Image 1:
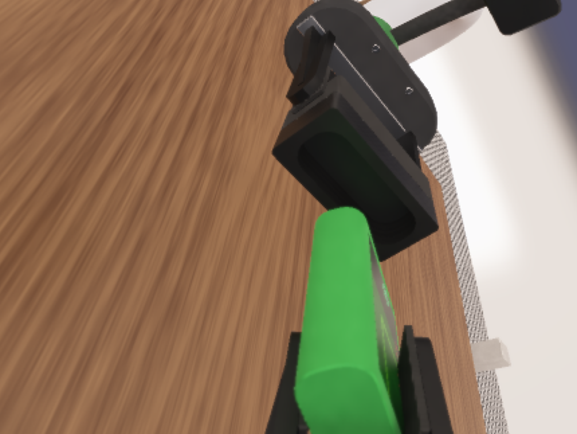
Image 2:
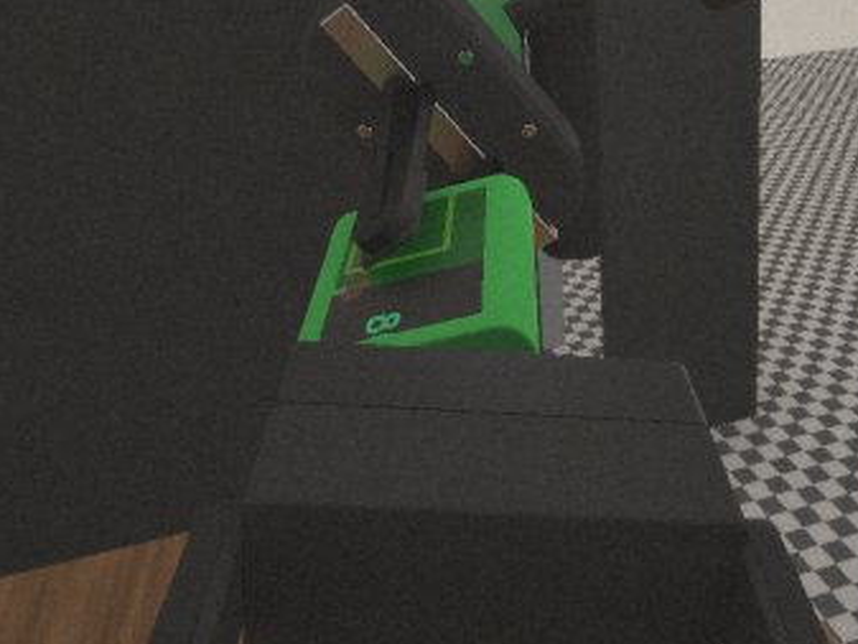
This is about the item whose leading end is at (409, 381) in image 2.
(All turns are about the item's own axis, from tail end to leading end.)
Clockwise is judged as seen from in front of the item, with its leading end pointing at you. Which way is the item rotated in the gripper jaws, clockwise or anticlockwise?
Clockwise
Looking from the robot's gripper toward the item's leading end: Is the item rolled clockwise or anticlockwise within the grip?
Anticlockwise
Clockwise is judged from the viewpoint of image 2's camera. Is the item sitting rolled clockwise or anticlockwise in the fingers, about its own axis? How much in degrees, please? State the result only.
21° clockwise
